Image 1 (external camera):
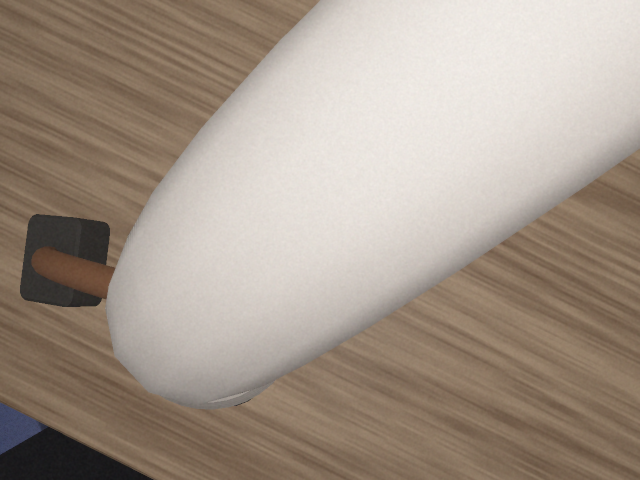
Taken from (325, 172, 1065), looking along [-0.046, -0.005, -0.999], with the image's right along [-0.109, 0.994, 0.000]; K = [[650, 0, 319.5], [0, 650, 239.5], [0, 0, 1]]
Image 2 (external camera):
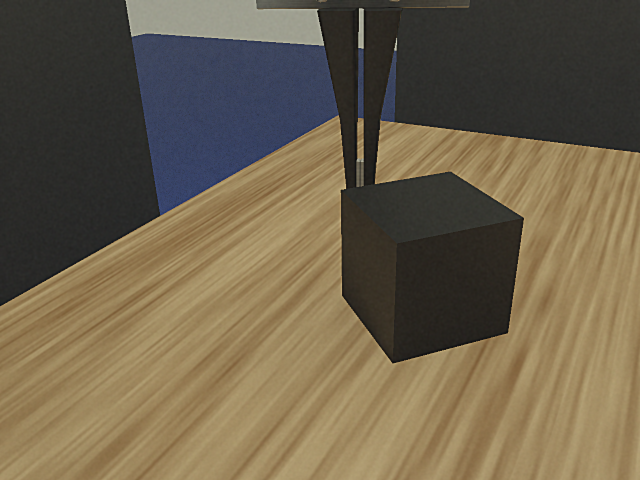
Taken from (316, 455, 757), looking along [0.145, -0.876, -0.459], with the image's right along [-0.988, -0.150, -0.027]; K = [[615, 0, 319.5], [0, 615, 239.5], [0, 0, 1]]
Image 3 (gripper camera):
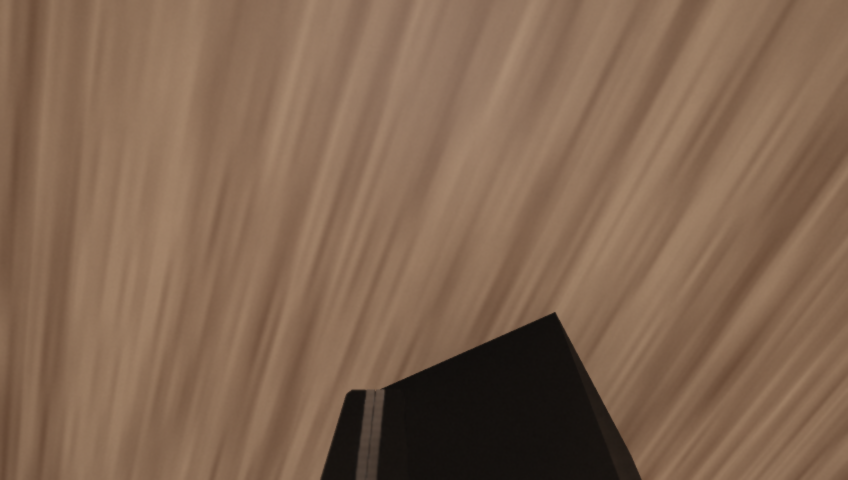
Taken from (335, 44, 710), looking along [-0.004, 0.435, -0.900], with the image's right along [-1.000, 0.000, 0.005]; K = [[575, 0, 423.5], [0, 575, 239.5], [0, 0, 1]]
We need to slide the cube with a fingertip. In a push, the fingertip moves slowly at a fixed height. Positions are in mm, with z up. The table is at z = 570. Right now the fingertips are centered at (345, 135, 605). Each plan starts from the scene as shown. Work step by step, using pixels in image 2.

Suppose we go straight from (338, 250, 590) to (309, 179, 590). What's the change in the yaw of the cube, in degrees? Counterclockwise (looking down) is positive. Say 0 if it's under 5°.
Center of mass: (423, 260)
Path: (352, 366) to (421, 283)
The line of the push goes through the center of mass.
The fingertip meets that side 39° from head-on, so it slides along it, and the force ends up right of the center of mass.
That turns it counterclockwise.
Answer: 10

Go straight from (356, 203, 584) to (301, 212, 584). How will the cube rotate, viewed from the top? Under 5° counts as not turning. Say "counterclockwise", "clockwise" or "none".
Center of mass: (423, 260)
Path: (324, 313) to (438, 331)
Looking along the push, its line passes 32 mm right of the center of mass.
Pushing on the right turns it counterclockwise.
Answer: counterclockwise

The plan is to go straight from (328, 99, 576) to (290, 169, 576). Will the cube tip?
Center of mass: (423, 260)
Path: (391, 234) to (457, 296)
The push is 6 mm up, and the edge of the base is 36 mm past the center of mass.
Tipping takes table friction over about 6.0, and most tables have less.
Answer: No.

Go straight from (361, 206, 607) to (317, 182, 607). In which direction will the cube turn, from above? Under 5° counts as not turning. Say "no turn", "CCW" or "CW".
Center of mass: (423, 260)
Path: (312, 275) to (408, 255)
The line of the push goes through the center of mass.
That leaves almost no lever to turn it.
Answer: no turn

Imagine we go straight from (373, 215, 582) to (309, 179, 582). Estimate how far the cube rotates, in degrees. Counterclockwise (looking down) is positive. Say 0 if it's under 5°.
Center of mass: (423, 260)
Path: (287, 326) to (421, 295)
Looking along the push, its line passes 1 mm right of the center of mass.
That leaves almost no lever to turn it.
Answer: 0

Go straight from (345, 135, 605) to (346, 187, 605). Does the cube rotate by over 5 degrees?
Center of mass: (423, 260)
Path: (360, 215) to (349, 260)
Looking along the push, its line passes 37 mm right of the center of mass.
Pushing on the right turns it counterclockwise.
Answer: Yes.
